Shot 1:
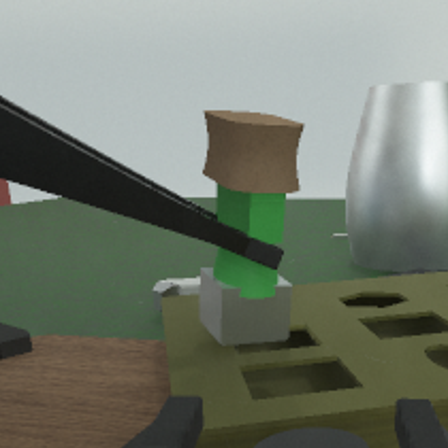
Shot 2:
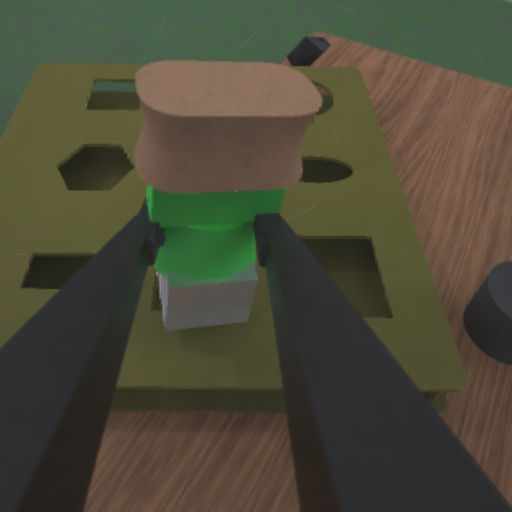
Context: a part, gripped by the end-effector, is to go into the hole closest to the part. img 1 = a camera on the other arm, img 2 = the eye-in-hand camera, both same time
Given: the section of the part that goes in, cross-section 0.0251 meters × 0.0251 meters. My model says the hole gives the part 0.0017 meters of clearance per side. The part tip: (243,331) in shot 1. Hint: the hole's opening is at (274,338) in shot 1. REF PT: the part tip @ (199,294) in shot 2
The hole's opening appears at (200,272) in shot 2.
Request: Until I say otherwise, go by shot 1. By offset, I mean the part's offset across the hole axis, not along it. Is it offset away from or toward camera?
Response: Toward
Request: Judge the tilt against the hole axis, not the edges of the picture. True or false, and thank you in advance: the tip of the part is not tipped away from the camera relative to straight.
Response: False
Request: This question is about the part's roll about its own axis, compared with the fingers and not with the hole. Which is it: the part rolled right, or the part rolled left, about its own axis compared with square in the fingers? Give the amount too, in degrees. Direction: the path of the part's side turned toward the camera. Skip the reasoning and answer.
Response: Right, 12.5°
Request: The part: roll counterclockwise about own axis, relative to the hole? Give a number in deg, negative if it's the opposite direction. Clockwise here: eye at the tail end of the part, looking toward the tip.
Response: +12.2
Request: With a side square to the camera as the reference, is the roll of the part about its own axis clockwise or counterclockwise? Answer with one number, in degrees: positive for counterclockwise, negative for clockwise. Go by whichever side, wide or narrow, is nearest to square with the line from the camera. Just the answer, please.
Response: +20.4
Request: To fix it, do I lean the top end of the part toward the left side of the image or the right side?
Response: Left side
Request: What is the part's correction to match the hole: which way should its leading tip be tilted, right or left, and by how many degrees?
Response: Right, 6.9 degrees
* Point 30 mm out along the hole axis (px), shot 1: (268,256)
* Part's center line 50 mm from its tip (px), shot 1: (249,191)
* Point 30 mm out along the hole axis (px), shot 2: (198,213)
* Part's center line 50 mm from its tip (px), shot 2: (217,169)
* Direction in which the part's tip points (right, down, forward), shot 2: [-0.13, 0.77, 0.62]
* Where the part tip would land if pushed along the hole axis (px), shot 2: (199,300)
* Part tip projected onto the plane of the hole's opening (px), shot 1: (243,341)
